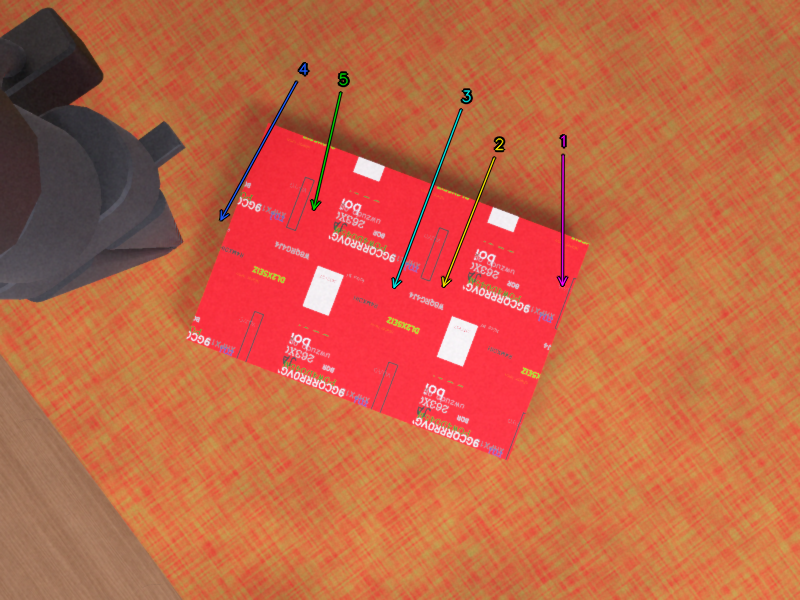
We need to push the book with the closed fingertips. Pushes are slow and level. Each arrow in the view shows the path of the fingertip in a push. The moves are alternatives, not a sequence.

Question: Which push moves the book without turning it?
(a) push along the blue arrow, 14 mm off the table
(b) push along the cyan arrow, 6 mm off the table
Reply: (b)

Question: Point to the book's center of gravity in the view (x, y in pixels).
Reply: [388, 291]
